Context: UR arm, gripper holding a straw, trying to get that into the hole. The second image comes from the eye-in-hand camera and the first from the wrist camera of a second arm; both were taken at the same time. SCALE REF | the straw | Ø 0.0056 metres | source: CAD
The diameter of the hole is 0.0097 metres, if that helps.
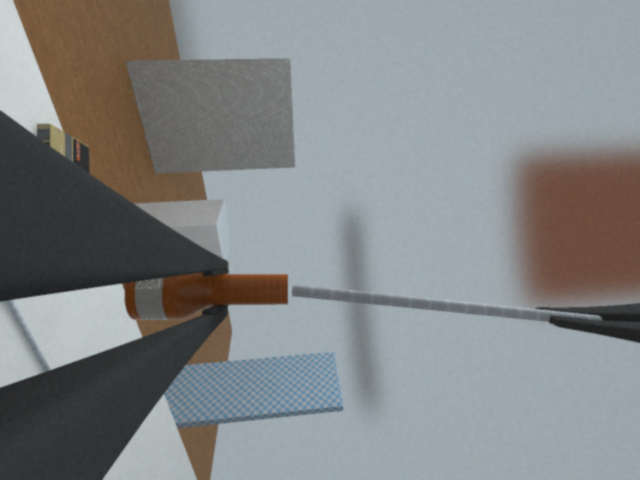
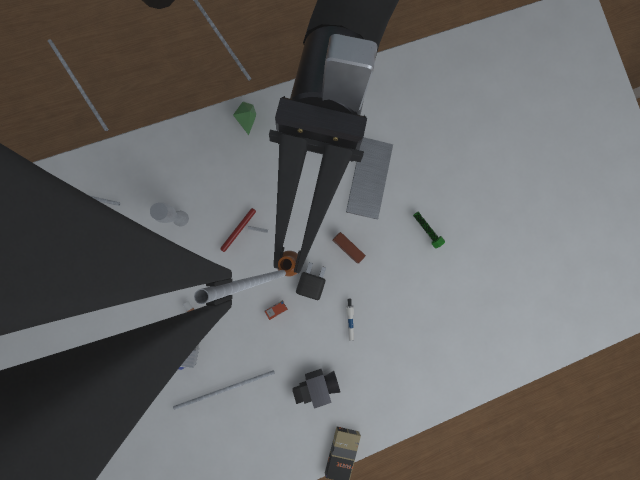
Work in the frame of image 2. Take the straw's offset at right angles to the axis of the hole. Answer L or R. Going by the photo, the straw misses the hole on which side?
L
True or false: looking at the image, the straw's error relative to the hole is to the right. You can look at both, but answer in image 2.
False
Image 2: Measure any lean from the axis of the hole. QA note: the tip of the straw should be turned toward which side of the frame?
Left
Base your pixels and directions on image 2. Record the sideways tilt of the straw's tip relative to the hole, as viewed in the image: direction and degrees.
Right, 6.5°
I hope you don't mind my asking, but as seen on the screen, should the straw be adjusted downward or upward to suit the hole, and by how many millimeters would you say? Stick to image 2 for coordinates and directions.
Upward, 7.0 mm
